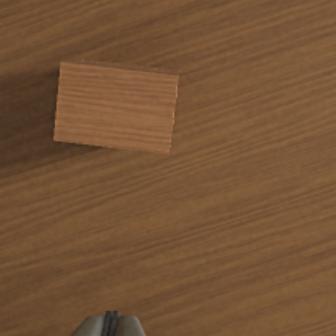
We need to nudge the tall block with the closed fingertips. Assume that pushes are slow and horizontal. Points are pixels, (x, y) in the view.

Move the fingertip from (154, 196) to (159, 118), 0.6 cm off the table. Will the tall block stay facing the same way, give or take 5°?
No.

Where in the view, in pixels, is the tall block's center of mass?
(124, 101)

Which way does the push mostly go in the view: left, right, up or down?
up
